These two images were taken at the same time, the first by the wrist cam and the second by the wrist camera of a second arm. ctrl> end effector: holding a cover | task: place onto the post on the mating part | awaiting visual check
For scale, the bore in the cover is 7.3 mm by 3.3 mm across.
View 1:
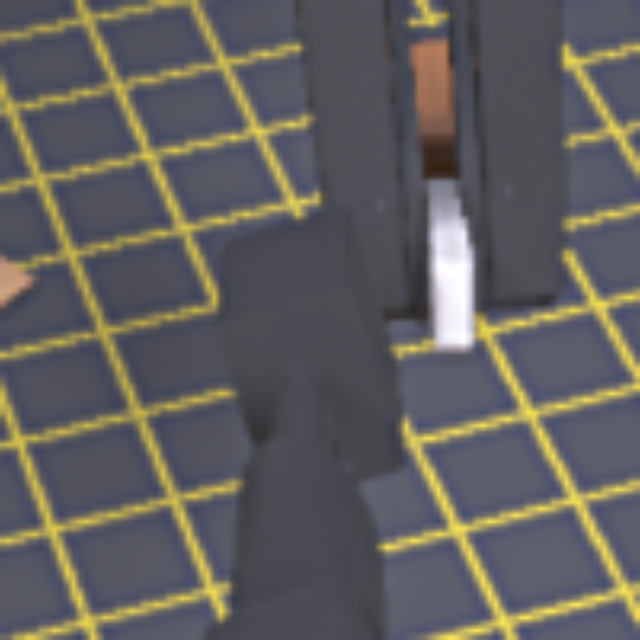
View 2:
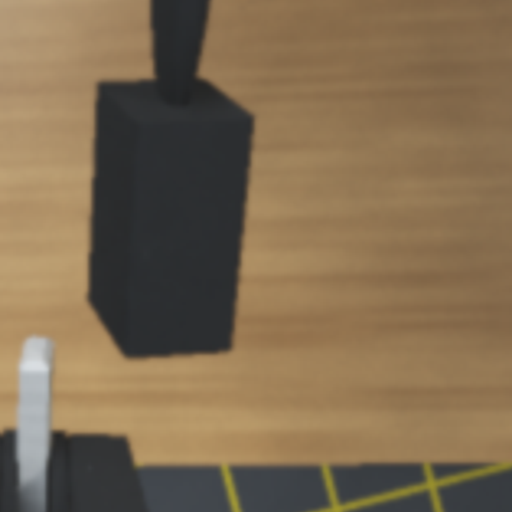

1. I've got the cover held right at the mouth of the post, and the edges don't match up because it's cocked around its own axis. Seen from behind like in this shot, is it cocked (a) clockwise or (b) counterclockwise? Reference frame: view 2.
b
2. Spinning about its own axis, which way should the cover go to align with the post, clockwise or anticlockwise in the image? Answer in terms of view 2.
It should go clockwise.
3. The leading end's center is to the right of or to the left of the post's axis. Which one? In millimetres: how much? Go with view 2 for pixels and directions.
right, 10.9 mm
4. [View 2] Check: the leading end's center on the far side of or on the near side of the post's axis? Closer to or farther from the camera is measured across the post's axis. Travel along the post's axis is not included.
near side
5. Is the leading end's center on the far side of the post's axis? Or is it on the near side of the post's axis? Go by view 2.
near side
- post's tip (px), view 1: (454, 309)
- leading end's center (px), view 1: (311, 307)
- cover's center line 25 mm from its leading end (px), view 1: (311, 421)
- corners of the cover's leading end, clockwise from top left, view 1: (220, 241), (347, 200), (401, 372), (277, 409)
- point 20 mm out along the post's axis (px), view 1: (467, 397)
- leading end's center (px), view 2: (156, 326)
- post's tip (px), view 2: (37, 348)
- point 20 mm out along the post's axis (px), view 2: (42, 134)
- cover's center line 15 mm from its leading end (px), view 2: (168, 162)
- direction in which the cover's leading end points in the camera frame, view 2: [-0.01, 0.87, 0.49]
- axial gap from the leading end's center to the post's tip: 3.5 mm
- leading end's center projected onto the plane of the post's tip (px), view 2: (154, 361)
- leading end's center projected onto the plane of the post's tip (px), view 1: (311, 293)
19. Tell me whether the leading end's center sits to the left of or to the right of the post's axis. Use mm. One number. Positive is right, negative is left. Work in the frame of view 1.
-10.8
